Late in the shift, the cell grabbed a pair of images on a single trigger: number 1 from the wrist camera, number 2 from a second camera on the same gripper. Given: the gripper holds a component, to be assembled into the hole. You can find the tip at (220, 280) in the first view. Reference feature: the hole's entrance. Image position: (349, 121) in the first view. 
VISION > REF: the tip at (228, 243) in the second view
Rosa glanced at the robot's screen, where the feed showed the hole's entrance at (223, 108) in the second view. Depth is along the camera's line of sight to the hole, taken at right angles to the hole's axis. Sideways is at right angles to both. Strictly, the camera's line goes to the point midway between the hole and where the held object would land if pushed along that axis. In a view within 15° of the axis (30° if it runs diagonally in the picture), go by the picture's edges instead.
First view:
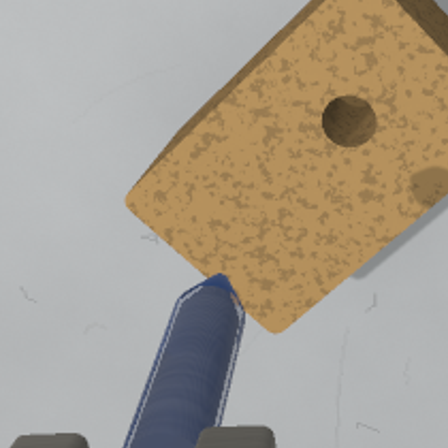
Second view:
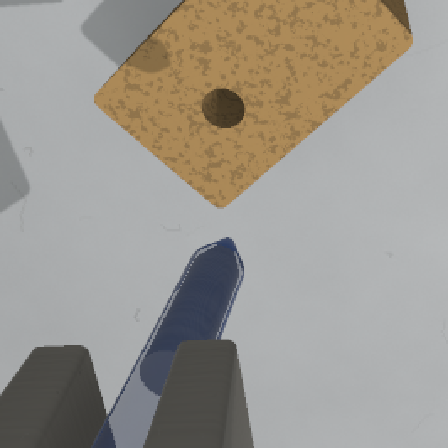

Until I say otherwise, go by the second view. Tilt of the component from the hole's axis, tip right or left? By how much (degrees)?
right, 4 degrees
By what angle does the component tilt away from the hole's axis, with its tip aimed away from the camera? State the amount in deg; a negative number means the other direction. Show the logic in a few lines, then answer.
If it were straight, the component would be seen about 35° from end-on
It's seen about 33° from end-on
Its tail end leans 35 - 33 = 2° closer to the camera, so its tip points farther from the camera
Final answer: 2
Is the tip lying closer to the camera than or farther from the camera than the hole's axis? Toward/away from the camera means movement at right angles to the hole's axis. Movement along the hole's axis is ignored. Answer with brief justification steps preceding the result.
The second view: tip at (228, 243), hole at (223, 108)
The first view: tip at (220, 280), hole at (349, 121)
Let g be the gap along the axis, d the offset away from the second view's camera, and s the offset to the right in the second view
s ≈ 10.8 mm
In the second view it looks 21.5 mm out along the axis: 0.43 g + 0.9 d - 0.06 s = 21.5
In the first view it looks 25.9 mm out along the axis: 0.33 g - 0.94 d - 0.1 s = 25.9
Solving: g = 64.3 mm, d = -6.1 mm
Final answer: closer
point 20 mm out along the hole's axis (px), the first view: (339, 156)
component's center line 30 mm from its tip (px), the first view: (174, 431)
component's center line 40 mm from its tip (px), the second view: (156, 404)
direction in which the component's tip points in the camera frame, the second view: [0.08, -0.39, 0.92]
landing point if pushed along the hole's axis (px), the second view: (269, 103)
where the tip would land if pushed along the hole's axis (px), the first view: (289, 127)
